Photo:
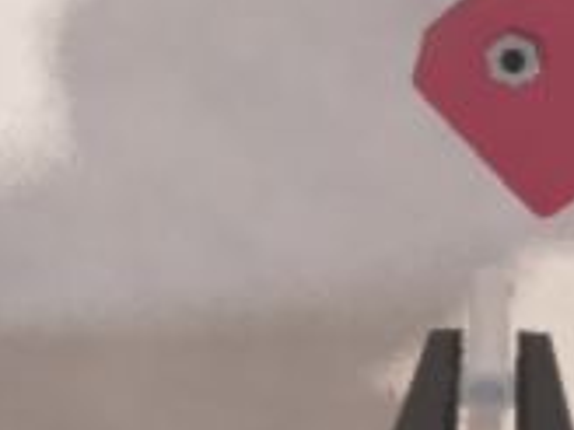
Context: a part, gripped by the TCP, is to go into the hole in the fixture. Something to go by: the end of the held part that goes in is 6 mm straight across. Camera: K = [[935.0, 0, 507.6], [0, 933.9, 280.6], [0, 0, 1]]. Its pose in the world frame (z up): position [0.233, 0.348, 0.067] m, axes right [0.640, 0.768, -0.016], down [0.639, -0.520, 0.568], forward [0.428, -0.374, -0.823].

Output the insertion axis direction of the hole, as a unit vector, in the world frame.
[0.00, 0.00, -1.00]
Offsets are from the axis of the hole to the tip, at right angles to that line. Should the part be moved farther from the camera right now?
No
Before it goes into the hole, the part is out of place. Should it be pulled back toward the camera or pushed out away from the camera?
Pulled back
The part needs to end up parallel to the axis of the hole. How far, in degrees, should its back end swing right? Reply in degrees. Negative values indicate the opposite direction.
-0.8
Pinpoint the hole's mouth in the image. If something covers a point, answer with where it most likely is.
(512, 61)
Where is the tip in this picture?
(490, 282)
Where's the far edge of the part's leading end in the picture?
(490, 297)
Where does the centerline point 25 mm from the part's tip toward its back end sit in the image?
(487, 390)
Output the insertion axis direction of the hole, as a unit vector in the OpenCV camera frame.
[0.02, -0.57, 0.82]
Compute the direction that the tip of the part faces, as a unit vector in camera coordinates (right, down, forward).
[0.00, -0.58, 0.82]
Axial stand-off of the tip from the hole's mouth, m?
0.0882 m
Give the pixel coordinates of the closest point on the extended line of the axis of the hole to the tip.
(505, 275)
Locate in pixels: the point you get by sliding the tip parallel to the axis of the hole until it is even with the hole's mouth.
(502, 66)
